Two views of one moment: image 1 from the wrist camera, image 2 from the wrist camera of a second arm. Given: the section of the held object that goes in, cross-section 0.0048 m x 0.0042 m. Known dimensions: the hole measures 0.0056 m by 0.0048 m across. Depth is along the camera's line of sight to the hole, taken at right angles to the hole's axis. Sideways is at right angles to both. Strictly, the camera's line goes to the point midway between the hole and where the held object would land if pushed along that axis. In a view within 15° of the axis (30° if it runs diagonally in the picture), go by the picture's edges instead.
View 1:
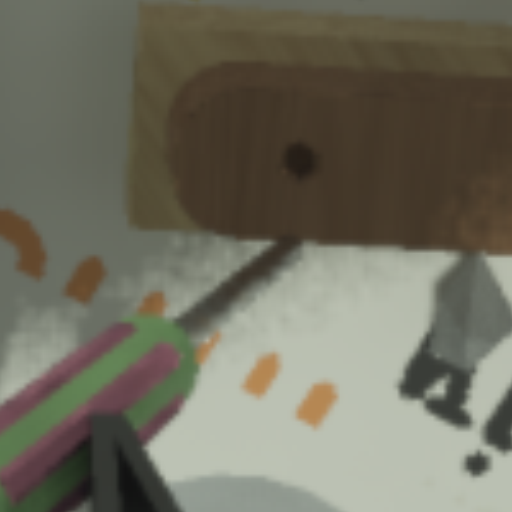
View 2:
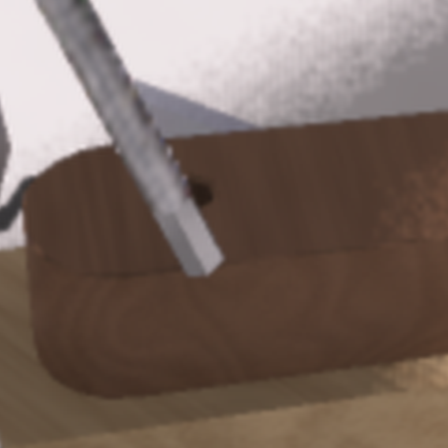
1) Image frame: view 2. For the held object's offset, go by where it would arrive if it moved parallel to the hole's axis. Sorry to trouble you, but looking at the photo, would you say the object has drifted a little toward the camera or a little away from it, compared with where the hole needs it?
toward
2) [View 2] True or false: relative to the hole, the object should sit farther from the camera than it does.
True
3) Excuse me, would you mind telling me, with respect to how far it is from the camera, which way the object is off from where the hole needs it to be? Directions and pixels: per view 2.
Too near the camera
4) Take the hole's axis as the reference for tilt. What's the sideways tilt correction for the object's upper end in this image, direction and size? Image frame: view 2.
Right, 21°
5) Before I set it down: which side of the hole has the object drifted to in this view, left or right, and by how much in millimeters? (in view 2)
Right, 1.3 millimeters
